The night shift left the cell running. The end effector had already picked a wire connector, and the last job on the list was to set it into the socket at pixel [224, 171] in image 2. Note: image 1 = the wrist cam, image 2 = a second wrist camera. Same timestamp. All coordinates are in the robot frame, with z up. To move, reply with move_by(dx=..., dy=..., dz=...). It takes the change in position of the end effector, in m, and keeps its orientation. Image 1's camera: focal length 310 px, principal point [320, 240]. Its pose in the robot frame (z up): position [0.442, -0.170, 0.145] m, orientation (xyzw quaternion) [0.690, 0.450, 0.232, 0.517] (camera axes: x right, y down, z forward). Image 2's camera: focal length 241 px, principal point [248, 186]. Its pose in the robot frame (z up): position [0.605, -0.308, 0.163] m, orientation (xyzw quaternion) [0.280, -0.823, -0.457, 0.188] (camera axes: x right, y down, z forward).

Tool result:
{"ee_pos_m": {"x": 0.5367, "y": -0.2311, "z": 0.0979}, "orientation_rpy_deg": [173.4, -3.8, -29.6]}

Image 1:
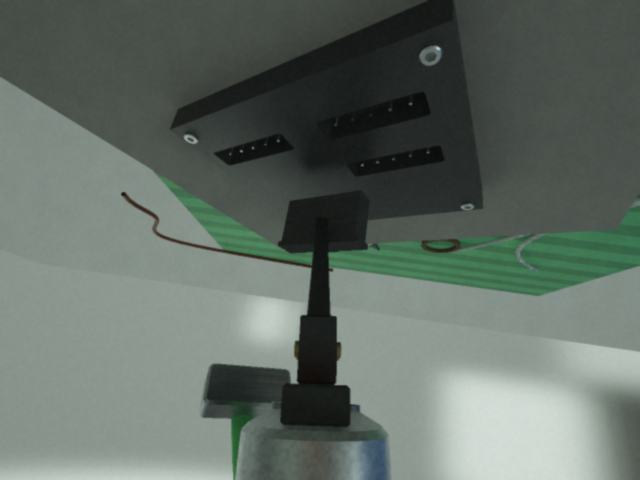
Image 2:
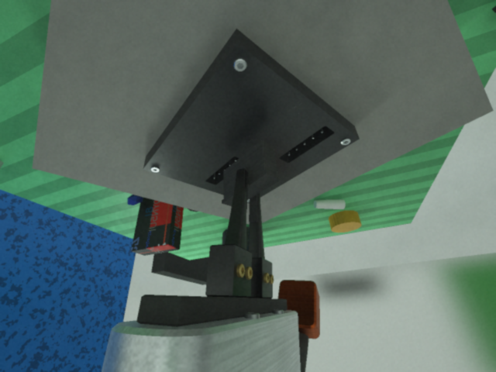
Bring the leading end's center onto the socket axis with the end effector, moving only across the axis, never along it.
move_by(dx=-0.0044, dy=0.0276, dz=0.0000)

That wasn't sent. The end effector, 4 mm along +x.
move_by(dx=0.0040, dy=0.0000, dz=0.0000)
